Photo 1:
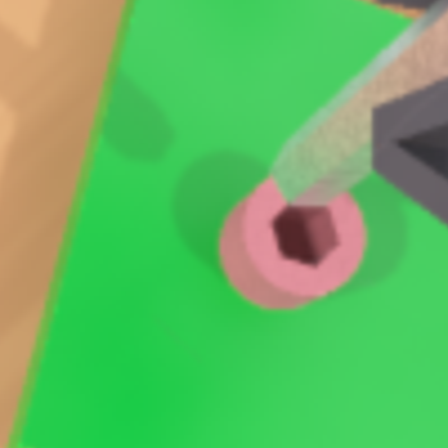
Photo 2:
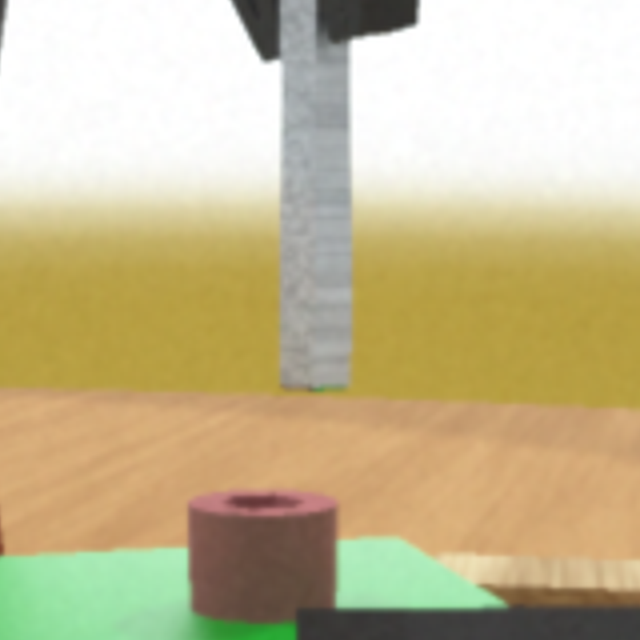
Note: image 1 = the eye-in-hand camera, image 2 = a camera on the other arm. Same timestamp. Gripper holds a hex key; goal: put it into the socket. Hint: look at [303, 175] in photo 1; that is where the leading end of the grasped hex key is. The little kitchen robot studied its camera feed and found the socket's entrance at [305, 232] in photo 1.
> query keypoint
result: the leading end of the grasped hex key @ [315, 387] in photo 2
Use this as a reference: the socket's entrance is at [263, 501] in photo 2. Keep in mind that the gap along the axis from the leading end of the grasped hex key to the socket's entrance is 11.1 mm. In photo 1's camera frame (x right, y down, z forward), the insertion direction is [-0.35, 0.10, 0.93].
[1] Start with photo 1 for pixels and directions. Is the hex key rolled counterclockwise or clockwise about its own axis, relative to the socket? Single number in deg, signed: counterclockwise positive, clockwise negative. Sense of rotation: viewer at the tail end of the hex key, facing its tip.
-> 14
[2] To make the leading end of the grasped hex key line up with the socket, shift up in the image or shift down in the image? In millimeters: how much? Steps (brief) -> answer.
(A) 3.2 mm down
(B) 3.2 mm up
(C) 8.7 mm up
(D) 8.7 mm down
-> Tip at [303, 175], socket at [305, 232]
Gap along the axis ≈ 11.1 mm
Pushed straight in, it lands at [272, 201]
Its miss has a component of 28.0 px up in the image
Scale that way ≈ 8.83 px/mm
Offset = 28.0 / 8.83 = 3.2 mm
Final answer: A
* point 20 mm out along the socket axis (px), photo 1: [369, 187]
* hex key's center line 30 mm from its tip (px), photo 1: [416, 82]
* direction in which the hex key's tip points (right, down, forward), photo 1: [-0.35, 0.10, 0.93]
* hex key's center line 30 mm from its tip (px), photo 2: [316, 67]
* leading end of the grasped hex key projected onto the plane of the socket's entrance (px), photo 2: [314, 504]
